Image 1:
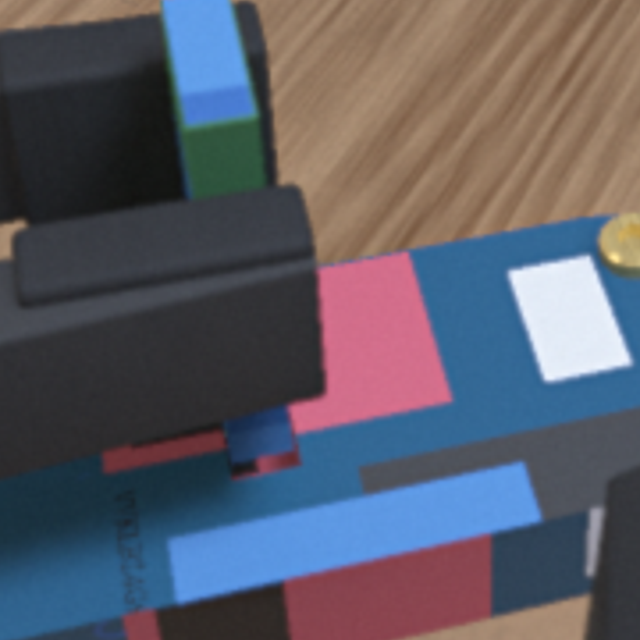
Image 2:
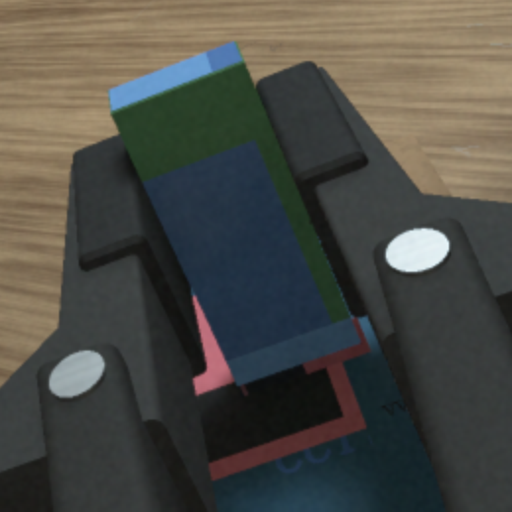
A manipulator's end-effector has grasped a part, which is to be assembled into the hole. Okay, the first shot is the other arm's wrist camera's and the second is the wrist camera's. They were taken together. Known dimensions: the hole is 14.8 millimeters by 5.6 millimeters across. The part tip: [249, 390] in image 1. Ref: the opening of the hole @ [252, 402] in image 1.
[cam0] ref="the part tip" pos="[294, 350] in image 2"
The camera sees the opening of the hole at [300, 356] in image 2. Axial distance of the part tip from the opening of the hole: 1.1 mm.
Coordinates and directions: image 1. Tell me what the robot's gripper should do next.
It's lined up and straight, so slide it straight in.
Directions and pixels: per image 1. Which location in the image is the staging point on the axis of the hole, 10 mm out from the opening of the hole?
[242, 320]
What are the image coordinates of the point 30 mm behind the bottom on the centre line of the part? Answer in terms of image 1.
[215, 121]
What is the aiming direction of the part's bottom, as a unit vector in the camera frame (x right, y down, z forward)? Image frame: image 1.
[-0.05, 0.76, 0.65]
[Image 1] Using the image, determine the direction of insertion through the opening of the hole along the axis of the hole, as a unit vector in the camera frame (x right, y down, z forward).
[-0.05, 0.77, 0.64]
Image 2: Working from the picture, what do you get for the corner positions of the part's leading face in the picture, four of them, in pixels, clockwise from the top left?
[230, 356], [349, 314], [362, 344], [237, 387]
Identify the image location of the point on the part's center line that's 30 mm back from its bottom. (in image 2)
[196, 127]
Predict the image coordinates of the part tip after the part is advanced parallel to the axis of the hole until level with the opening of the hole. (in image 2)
[297, 358]
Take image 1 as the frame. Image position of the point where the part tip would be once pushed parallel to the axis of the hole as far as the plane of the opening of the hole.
[250, 399]
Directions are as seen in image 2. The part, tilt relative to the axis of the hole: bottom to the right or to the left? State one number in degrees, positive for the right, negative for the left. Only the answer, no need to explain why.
0
